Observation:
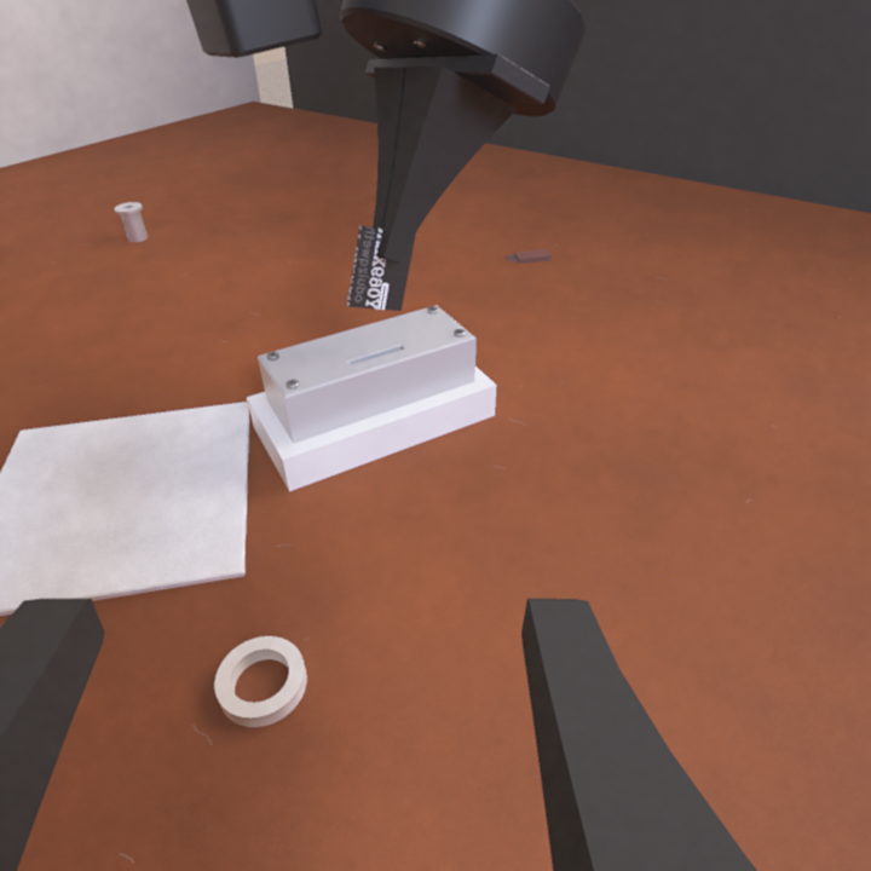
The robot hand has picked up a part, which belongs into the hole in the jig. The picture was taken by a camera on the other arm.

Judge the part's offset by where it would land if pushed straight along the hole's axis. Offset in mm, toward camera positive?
-4 mm
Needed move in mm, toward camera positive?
4 mm
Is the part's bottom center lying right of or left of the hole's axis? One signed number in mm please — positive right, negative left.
1
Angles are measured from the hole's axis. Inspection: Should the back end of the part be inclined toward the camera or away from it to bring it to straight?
The back end should be inclined 15° toward the camera.
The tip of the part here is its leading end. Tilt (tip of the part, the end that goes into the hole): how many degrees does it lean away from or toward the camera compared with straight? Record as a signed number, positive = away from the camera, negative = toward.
-15°
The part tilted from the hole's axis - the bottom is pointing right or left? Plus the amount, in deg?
14° left
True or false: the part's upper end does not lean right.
false
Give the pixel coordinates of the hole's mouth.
(376, 354)
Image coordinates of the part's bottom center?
(374, 308)
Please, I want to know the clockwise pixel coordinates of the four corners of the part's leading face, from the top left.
(346, 305), (399, 309), (401, 311), (348, 307)
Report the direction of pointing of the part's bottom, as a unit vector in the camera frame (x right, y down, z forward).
[-0.20, 0.90, 0.38]
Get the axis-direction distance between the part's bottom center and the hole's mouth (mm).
20
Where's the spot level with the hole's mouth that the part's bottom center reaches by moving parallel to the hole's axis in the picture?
(377, 349)
